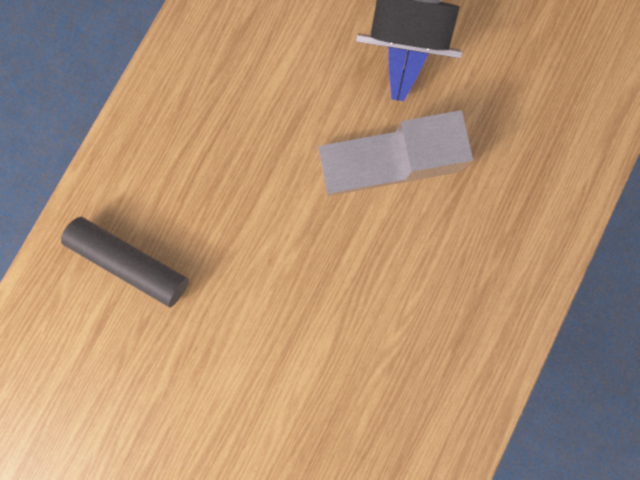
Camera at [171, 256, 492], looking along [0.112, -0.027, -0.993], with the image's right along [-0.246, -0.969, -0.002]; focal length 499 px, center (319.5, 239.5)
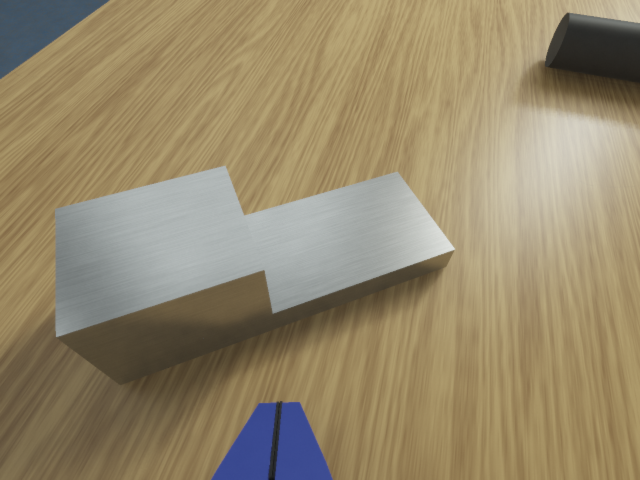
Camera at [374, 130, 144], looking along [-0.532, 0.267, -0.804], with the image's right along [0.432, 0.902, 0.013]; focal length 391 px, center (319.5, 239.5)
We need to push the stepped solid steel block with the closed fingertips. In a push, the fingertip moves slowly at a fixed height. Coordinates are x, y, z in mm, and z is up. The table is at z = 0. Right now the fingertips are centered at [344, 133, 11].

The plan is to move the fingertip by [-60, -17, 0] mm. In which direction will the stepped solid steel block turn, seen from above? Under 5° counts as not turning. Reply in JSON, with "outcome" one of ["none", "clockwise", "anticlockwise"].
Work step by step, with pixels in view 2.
The push goes from [280, 417] to [179, 287].
In view 2, it goes mostly up.
The center of mass is at [229, 263]. Projected to the push's height, it's at [232, 272].
The push's line passes left of the center of mass.
Pushing up, left of the center of mass, turns it clockwise.
Answer: {"outcome": "clockwise"}
